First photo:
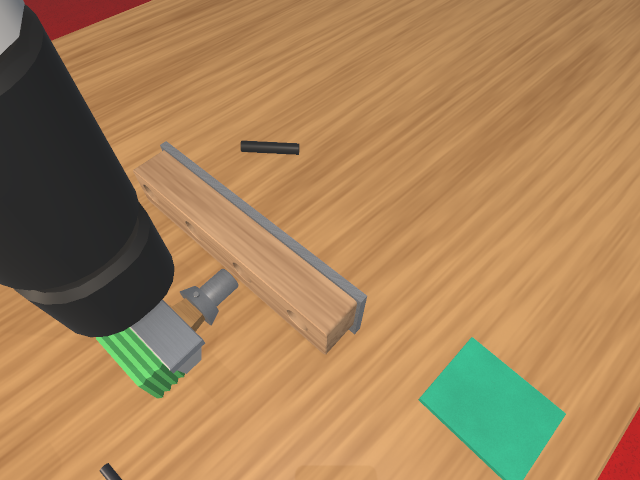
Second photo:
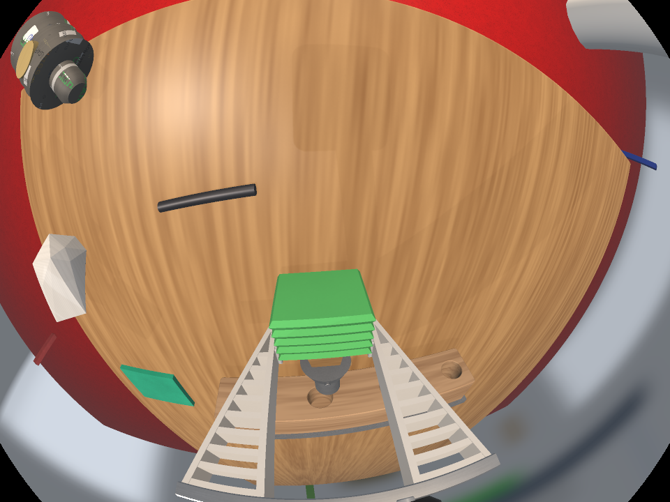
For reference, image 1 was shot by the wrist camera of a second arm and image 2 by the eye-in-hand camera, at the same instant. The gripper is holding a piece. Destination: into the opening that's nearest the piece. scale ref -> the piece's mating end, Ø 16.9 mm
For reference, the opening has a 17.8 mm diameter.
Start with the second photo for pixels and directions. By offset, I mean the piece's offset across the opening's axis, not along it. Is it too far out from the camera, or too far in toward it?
Too far out from the camera, 5.7 mm.

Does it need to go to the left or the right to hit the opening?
left

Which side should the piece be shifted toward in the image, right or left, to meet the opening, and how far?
Left, 6.0 mm

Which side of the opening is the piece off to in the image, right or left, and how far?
Right, 6.0 mm
